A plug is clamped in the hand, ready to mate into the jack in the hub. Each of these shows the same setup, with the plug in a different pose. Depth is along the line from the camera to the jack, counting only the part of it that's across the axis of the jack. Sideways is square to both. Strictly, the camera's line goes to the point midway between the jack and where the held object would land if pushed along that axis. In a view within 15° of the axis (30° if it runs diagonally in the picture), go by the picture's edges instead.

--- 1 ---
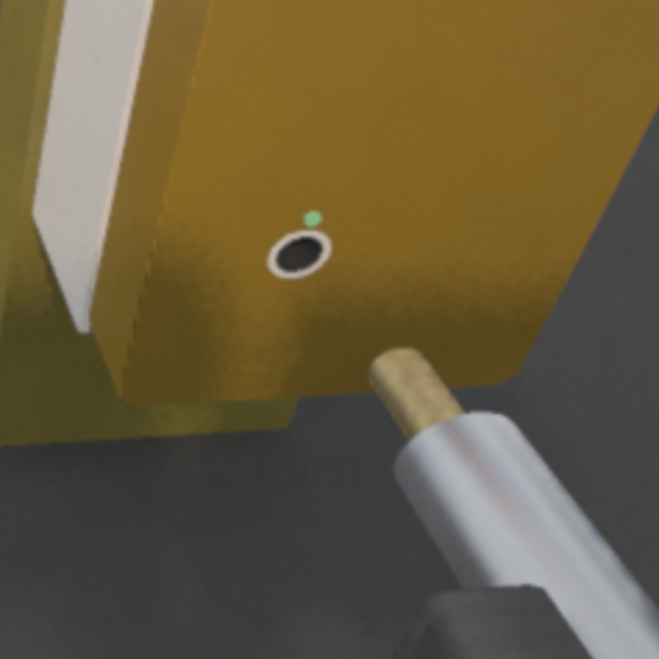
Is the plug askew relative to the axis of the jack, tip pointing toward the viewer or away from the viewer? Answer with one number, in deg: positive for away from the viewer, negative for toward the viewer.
0
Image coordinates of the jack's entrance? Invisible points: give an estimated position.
(299, 254)
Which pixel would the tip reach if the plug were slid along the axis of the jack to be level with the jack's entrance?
(273, 194)

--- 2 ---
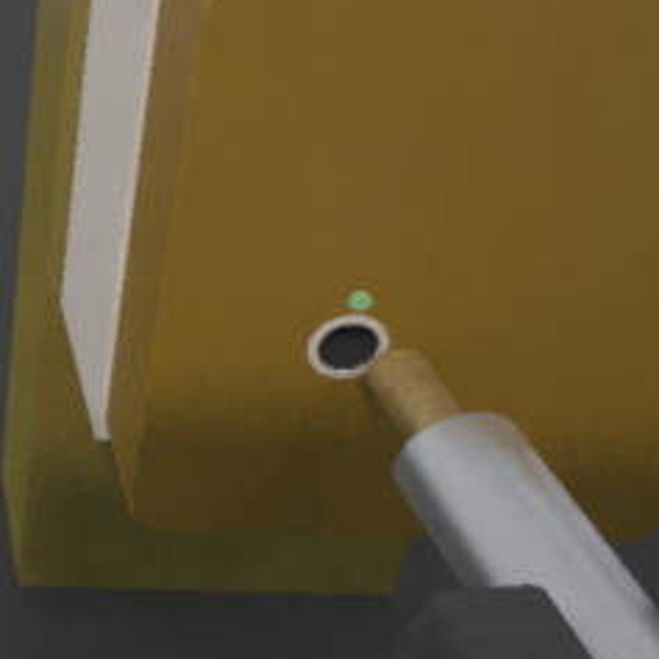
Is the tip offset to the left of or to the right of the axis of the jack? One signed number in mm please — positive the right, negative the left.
+2.6
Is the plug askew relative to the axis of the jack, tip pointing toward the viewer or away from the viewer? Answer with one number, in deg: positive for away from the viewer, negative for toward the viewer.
-10
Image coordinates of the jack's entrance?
(347, 346)
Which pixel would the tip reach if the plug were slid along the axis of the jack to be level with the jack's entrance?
(380, 347)

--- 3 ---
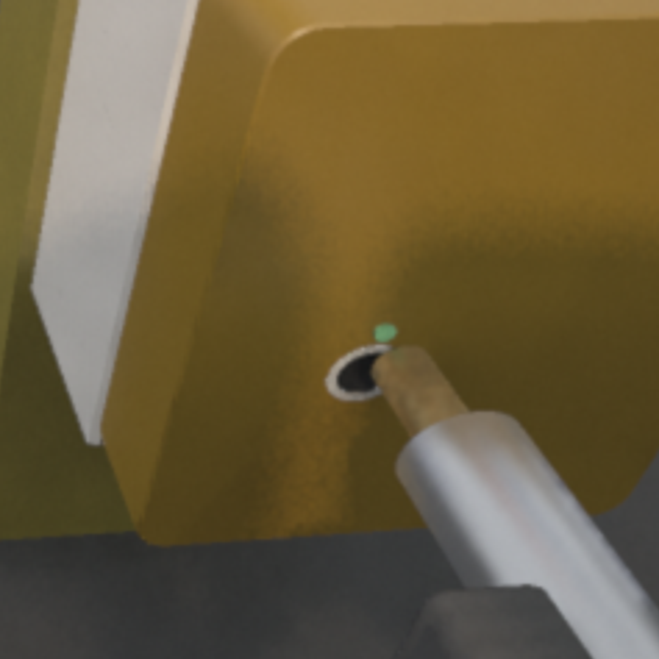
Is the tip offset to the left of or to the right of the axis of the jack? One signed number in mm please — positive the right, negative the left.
+3.1
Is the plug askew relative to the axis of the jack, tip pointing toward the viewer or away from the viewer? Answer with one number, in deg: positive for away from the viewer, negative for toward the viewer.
0
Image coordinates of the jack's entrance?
(366, 373)
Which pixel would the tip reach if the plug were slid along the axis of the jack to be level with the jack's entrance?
(394, 357)

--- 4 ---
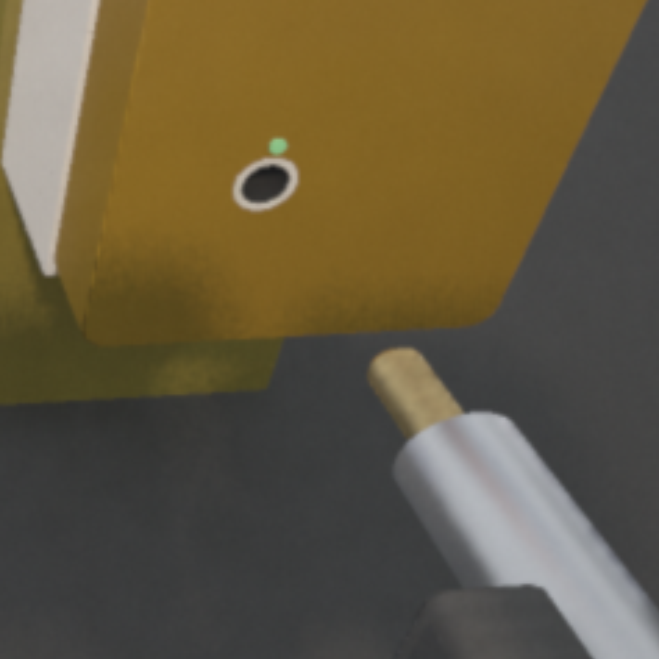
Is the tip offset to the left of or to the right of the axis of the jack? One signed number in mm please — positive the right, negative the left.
0.0
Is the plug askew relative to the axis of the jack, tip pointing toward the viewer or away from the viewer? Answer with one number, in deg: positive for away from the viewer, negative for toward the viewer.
0
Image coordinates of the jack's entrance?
(265, 184)
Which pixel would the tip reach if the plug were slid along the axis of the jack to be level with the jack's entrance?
(265, 184)

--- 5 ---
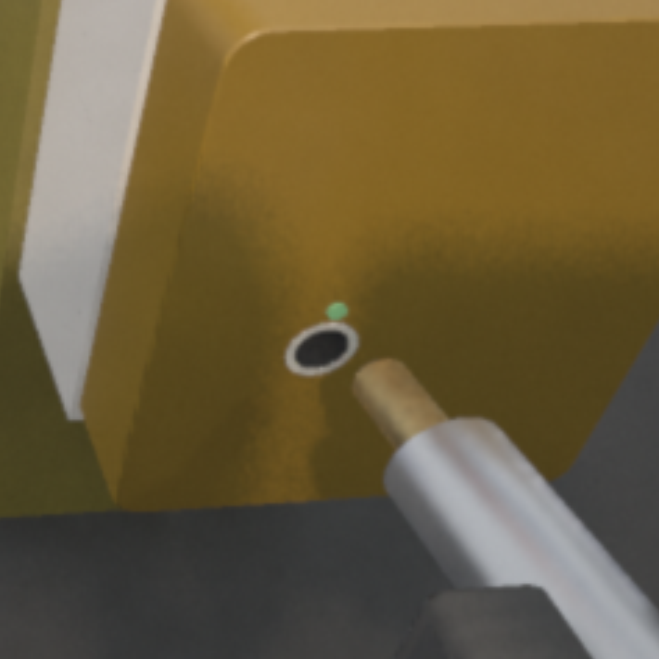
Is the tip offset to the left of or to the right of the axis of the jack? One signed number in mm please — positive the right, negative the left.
+3.1
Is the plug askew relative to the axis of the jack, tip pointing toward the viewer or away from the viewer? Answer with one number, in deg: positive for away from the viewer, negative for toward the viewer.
+1
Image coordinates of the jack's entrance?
(321, 349)
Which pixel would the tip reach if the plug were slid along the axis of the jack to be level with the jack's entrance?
(334, 315)
